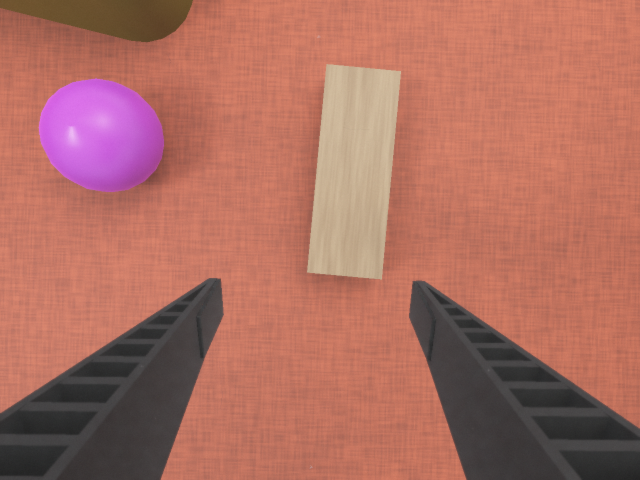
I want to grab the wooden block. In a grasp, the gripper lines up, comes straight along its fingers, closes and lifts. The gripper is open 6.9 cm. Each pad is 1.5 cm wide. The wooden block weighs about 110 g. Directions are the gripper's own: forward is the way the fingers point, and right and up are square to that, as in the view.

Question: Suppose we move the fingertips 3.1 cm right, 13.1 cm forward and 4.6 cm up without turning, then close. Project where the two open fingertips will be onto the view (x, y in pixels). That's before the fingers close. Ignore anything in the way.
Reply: (313, 136) and (420, 138)

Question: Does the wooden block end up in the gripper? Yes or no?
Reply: Yes
